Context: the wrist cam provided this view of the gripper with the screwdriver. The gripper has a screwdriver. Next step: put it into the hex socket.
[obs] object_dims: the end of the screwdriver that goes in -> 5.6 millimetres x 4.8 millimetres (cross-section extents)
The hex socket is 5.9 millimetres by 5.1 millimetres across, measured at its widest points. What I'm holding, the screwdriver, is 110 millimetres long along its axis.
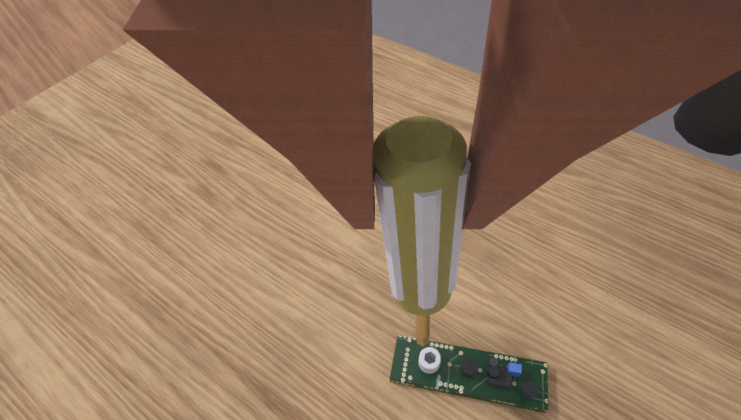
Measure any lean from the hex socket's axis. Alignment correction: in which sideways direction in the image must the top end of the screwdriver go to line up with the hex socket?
Right
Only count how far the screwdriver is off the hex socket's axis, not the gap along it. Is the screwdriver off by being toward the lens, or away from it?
Toward the lens, 3.1 mm.
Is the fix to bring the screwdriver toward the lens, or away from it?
Away from the lens, 3.1 mm.
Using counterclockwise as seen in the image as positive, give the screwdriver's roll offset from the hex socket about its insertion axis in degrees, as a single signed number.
11
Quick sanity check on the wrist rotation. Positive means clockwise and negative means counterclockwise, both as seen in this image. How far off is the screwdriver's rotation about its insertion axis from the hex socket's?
-11°
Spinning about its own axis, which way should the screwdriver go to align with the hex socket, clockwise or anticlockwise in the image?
It should go clockwise.
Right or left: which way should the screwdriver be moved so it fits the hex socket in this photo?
right
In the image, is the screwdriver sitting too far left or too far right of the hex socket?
Left
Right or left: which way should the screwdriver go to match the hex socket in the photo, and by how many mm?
Right, 4.3 mm
